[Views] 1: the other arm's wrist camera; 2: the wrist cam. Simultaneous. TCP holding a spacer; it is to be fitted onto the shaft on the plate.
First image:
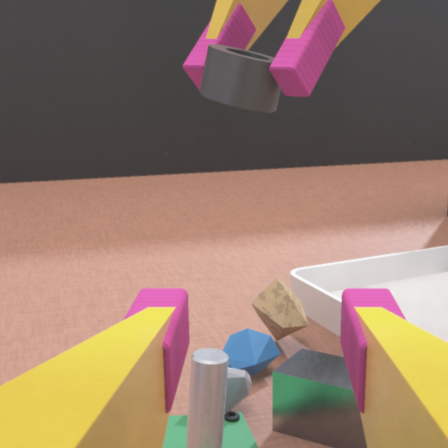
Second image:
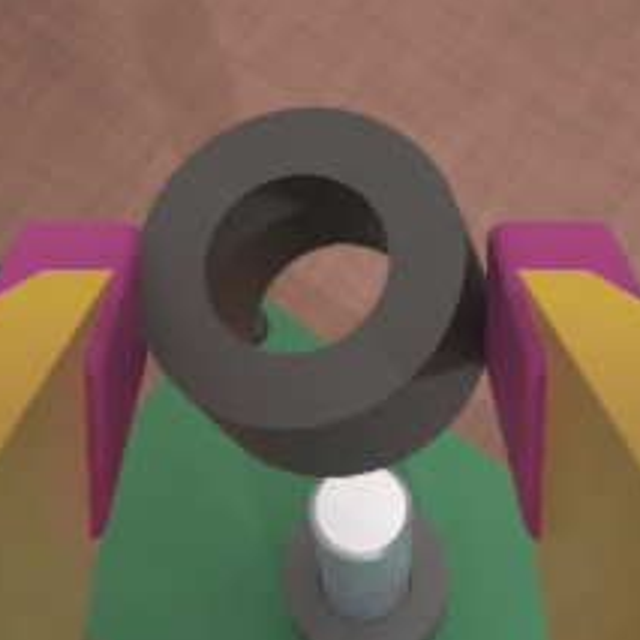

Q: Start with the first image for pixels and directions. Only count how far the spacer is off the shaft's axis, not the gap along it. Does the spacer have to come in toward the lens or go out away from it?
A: in
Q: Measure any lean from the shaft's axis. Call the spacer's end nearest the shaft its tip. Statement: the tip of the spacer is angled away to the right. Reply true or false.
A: false
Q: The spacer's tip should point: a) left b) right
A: b
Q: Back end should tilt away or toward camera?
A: away
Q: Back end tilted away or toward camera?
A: toward
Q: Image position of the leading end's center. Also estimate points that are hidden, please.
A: (237, 101)
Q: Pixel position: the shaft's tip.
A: (210, 354)
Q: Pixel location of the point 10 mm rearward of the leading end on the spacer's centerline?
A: (245, 66)
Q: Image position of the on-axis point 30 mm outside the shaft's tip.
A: (216, 262)
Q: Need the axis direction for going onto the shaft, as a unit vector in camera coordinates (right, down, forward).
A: [-0.08, 0.96, 0.26]
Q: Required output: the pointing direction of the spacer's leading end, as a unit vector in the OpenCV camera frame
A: [-0.23, 0.90, 0.37]
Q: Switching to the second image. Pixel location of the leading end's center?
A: (338, 325)
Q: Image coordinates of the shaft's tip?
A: (361, 507)
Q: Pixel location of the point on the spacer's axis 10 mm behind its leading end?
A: (307, 279)
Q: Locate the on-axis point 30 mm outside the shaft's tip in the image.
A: (356, 438)
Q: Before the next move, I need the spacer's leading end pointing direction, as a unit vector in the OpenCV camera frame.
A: [0.22, 0.39, 0.89]
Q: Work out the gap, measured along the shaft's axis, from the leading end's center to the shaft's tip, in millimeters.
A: 77.9 mm
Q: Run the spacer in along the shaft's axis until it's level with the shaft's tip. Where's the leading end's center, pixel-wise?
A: (357, 546)
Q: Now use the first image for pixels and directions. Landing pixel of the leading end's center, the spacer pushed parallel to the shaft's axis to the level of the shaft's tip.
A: (220, 351)
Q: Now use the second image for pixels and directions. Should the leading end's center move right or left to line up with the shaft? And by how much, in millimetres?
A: right, 0.5 mm
